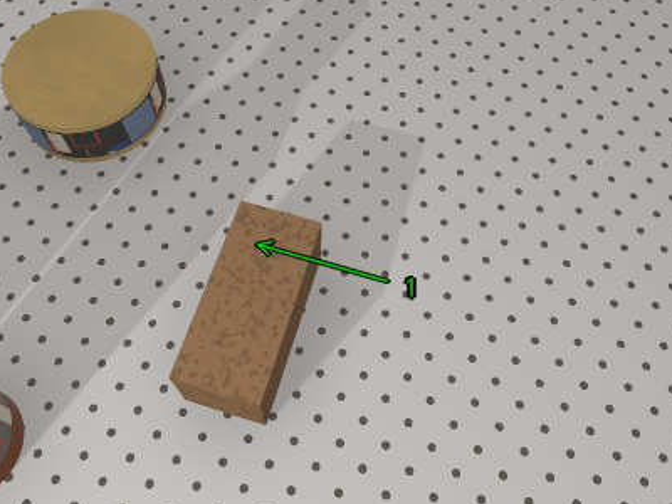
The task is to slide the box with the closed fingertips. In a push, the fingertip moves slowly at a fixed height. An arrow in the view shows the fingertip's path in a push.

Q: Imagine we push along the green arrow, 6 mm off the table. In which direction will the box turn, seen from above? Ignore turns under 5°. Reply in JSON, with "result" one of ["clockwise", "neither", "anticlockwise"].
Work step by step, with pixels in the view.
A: The push goes from (387, 281) to (257, 244).
In the view, it goes mostly left.
The center of mass is at (253, 311). Projected to the push's height, it's at (255, 321).
The push's line passes above the center of mass.
Pushing left, above the center of mass, turns it counterclockwise.
Answer: {"result": "anticlockwise"}
